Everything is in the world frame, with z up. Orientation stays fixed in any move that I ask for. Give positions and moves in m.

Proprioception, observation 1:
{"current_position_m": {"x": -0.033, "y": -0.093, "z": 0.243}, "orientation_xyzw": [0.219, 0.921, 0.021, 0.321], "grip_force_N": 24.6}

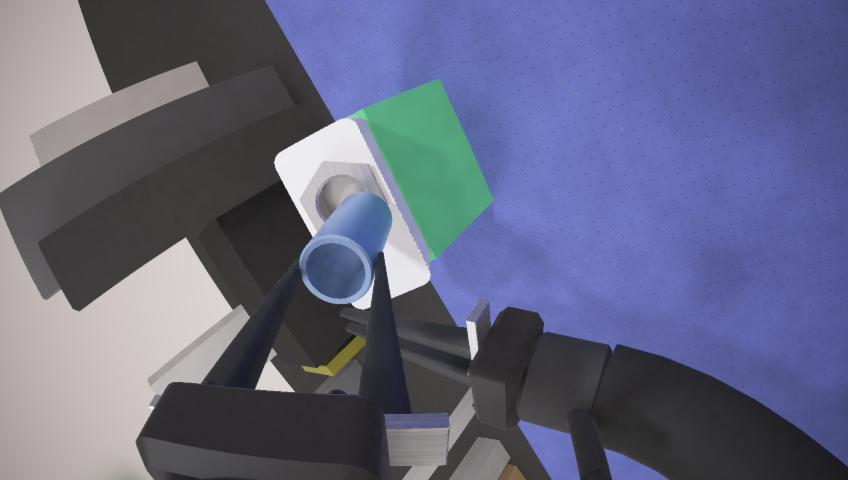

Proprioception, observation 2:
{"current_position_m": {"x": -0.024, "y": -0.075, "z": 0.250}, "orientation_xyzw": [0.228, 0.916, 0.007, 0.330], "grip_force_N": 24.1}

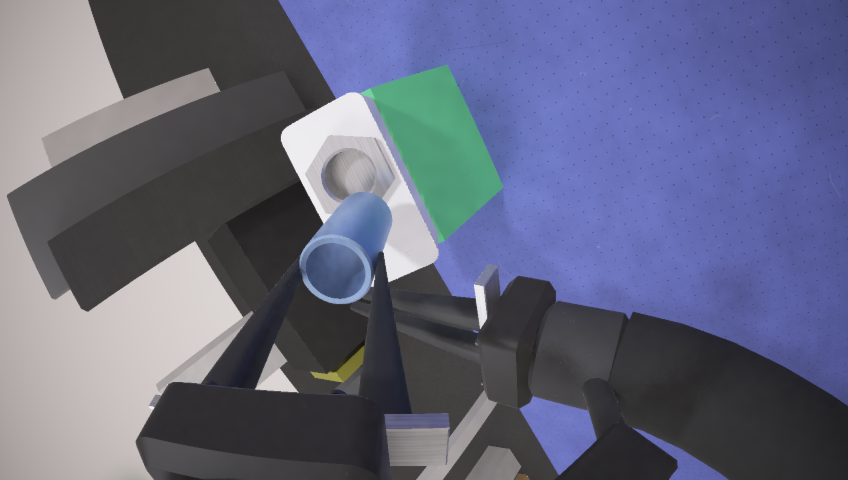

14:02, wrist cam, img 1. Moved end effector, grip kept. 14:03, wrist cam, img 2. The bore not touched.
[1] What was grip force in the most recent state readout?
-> 24.1 N

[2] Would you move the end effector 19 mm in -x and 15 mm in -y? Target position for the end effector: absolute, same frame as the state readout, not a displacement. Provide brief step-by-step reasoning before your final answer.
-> Now at {"x": -0.024, "y": -0.075, "z": 0.250}
Move by {"x": -0.019, "y": -0.015, "z": 0.000}
x: -0.024 - 0.019 = -0.043
y: -0.075 - 0.015 = -0.090
z: 0.250 + 0.000 = 0.250
So: {"x": -0.043, "y": -0.090, "z": 0.250}
